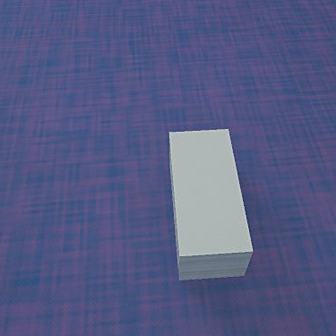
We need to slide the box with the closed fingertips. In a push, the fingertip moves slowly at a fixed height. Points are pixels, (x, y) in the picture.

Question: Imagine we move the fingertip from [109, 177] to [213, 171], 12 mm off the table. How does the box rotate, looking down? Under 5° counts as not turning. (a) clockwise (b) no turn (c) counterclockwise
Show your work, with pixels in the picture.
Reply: In the picture, it goes mostly right.
The center of mass is at [204, 200].
The push's line passes above the center of mass.
Pushing right, above the center of mass, turns it clockwise.
Answer: a
